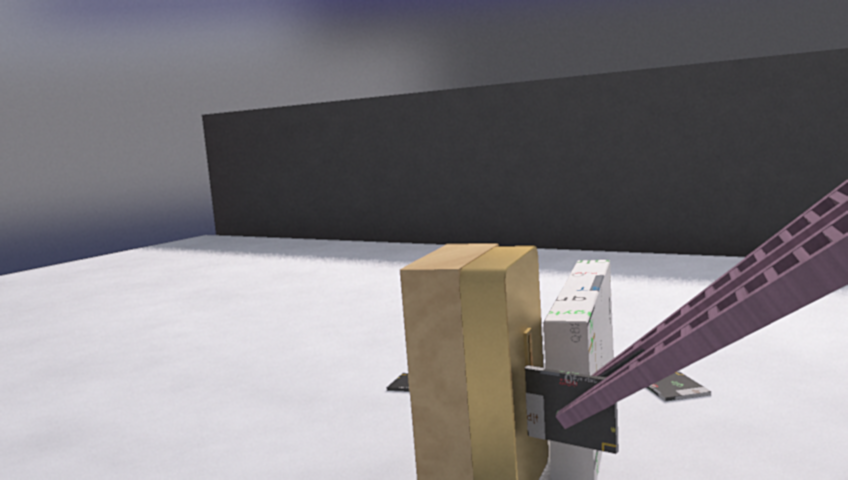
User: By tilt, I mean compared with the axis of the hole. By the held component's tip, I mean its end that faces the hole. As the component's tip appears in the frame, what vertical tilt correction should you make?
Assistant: Tip tilted down

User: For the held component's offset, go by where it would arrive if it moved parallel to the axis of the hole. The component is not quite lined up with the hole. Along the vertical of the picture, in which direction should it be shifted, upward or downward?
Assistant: Upward

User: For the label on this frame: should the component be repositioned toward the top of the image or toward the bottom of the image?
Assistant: Top

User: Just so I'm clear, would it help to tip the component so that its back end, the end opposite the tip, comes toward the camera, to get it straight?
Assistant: No

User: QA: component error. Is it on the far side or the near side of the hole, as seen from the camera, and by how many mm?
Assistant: Near side, 6.5 mm

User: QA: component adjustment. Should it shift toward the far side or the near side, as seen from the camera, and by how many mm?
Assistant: Far side, 6.5 mm

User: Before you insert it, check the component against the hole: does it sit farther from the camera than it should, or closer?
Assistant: Closer
